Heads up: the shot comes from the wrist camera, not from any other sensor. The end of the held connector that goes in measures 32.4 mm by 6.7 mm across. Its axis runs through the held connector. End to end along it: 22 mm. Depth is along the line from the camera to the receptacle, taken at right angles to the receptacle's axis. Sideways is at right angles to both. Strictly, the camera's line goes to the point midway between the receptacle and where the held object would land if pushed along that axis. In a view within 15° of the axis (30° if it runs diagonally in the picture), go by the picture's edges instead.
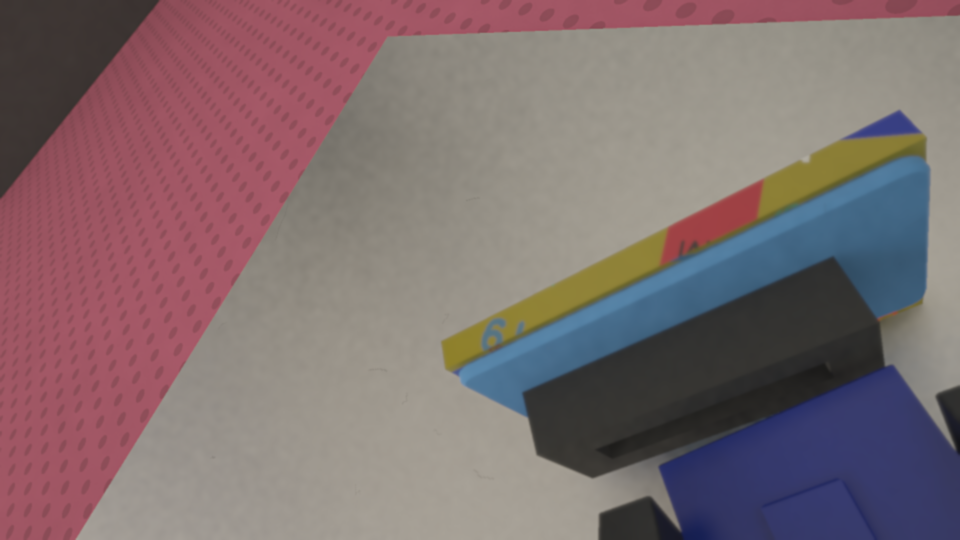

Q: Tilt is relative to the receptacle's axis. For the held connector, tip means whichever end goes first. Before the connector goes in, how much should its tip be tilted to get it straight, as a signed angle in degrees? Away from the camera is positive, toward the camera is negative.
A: -4.0°

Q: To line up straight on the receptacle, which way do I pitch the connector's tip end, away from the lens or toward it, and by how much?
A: Toward the lens, 4.0°

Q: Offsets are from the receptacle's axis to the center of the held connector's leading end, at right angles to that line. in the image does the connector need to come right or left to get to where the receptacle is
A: left

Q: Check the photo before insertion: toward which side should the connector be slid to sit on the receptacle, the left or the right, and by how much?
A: The left, 7.0 mm

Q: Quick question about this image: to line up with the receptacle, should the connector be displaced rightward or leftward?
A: It should be displaced leftward.

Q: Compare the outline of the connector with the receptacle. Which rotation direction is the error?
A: Counterclockwise

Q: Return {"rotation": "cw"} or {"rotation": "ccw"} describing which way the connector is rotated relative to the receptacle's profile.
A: {"rotation": "ccw"}

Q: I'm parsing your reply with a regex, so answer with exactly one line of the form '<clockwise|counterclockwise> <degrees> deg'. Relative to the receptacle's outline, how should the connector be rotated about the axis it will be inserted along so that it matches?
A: clockwise 8.2 deg
